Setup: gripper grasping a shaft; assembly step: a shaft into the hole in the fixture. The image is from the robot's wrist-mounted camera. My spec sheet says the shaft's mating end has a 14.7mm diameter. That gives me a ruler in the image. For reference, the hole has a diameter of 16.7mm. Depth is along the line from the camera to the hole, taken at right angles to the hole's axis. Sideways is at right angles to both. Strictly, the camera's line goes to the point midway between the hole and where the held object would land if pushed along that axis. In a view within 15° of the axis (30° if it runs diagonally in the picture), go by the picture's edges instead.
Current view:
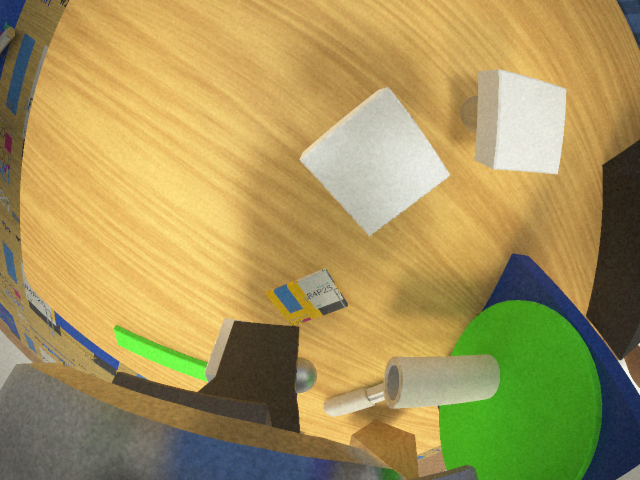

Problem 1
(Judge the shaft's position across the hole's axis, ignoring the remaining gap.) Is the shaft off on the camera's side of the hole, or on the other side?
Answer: the camera's side
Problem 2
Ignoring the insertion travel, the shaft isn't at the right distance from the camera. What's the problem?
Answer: It's too close to the camera.
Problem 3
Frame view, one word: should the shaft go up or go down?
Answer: down
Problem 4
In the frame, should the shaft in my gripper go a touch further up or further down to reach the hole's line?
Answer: down
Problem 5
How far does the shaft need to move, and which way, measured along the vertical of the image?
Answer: 1 mm toward the bottom
